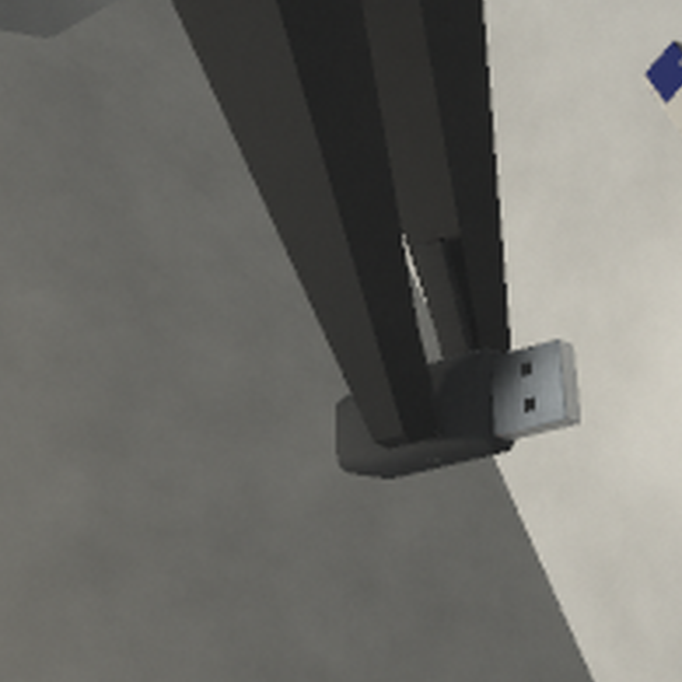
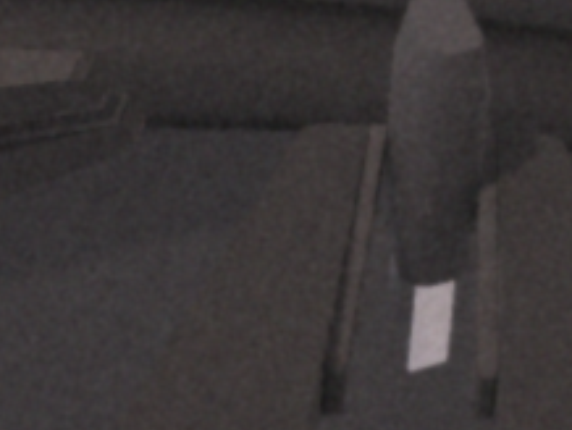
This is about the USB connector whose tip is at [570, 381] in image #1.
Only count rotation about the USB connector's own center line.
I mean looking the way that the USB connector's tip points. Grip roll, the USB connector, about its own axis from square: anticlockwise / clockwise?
Anticlockwise
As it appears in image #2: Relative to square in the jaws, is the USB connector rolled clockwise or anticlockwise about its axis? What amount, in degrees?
Anticlockwise, 18°
